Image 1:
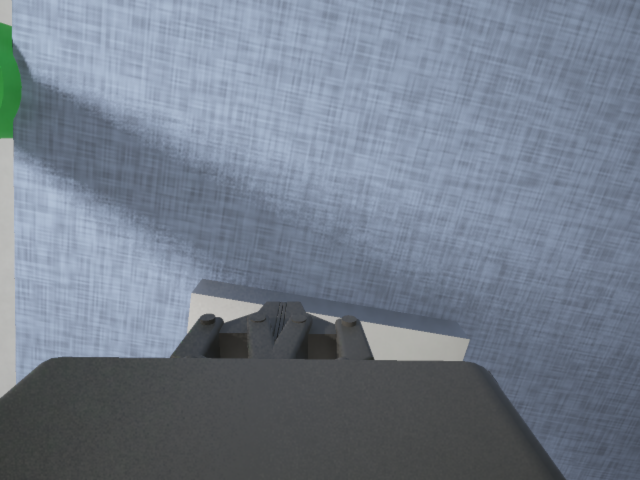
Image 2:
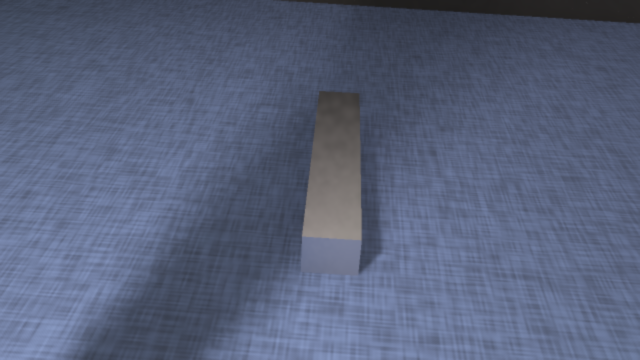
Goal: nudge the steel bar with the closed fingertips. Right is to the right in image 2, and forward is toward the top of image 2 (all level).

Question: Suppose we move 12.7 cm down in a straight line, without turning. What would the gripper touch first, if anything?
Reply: Nothing
